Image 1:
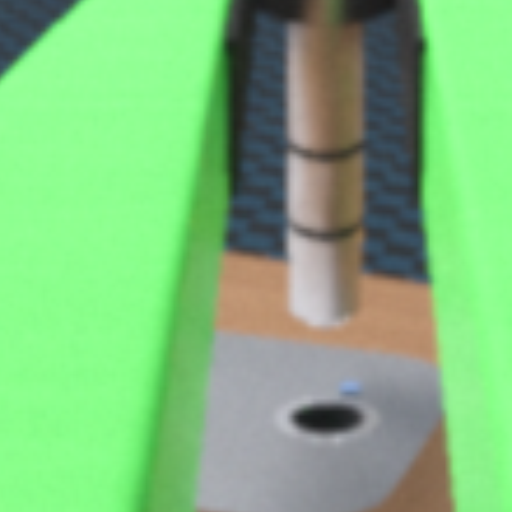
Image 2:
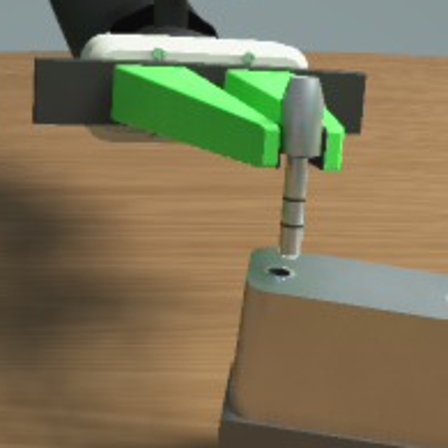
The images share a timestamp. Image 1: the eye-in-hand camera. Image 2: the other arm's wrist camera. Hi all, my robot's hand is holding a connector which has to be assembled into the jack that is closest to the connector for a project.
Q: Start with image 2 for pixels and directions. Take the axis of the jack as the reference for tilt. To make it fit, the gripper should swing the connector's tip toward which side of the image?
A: Left

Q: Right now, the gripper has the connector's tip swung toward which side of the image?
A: Right

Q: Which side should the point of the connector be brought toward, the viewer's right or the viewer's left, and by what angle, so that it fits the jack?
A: The viewer's left, 3°

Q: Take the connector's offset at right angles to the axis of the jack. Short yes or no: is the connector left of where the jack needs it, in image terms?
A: No

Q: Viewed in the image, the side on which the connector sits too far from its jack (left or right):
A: Right

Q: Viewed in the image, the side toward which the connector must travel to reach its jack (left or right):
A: Left

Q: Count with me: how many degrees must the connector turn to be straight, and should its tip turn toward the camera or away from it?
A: 8 degrees, away from the camera.

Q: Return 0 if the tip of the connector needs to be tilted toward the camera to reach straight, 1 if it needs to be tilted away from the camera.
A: 1

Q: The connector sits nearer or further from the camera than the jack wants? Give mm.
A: Nearer, 5 mm.

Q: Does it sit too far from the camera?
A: No.

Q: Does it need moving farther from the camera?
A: Yes.
